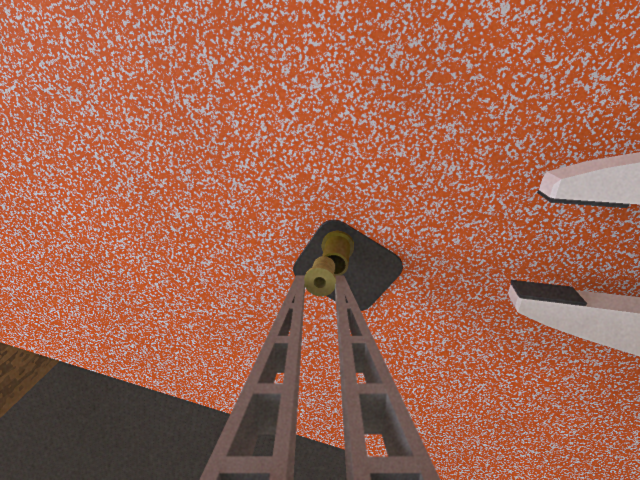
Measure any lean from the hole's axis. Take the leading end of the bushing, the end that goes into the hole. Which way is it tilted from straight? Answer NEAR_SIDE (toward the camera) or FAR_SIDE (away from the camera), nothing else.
FAR_SIDE
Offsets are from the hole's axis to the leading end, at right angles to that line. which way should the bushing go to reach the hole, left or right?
right
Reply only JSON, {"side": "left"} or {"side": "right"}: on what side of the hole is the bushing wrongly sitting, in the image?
{"side": "left"}
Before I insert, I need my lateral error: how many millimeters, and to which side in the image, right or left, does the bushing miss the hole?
4.9 mm, left
